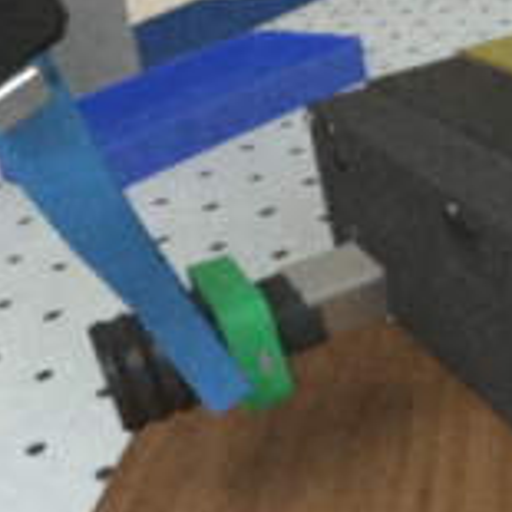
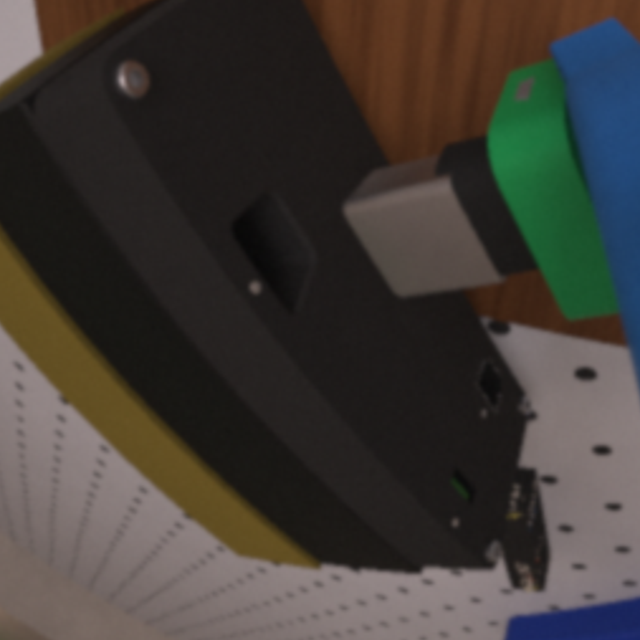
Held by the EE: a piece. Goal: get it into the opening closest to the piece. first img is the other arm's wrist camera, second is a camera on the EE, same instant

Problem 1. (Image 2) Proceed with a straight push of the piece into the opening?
Yes. It's lined up and straight, so push it straight in.
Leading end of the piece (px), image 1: (373, 280)
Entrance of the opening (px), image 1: (460, 248)
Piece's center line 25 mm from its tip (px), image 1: (276, 316)
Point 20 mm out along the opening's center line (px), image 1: (386, 275)
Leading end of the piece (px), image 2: (382, 229)
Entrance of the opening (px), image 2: (279, 248)
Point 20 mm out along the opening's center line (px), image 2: (365, 232)
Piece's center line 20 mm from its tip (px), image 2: (488, 208)
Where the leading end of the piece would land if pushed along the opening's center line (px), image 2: (279, 248)
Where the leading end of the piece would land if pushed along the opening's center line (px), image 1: (460, 248)
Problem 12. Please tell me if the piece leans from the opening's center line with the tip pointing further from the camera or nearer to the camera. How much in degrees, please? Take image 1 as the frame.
0 degrees
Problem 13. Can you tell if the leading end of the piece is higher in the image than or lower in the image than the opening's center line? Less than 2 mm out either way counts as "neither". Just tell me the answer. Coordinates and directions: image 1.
neither
